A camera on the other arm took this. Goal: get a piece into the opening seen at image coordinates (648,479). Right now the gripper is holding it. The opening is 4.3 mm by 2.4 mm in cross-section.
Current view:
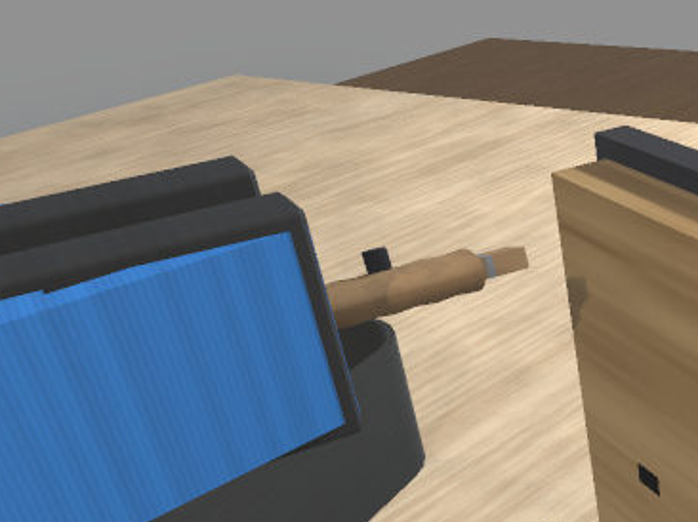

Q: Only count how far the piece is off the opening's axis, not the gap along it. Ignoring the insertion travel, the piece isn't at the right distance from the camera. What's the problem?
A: It's too close to the camera.
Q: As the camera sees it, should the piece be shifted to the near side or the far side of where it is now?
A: the far side
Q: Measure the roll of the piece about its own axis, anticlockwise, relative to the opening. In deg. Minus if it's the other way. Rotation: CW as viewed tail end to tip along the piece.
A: 15
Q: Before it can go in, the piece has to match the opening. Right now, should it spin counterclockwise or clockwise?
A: clockwise
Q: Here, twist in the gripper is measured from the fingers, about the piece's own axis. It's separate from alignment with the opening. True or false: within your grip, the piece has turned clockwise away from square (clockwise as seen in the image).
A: False
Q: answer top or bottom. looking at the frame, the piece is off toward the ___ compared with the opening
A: top
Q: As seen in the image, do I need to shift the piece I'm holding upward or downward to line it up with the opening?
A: downward
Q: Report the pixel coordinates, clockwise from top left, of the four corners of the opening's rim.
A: (637, 462), (657, 478), (659, 496), (639, 480)
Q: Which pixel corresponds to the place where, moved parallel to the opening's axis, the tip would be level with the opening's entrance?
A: (615, 229)
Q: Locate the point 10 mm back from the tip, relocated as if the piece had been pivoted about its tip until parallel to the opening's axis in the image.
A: (421, 284)
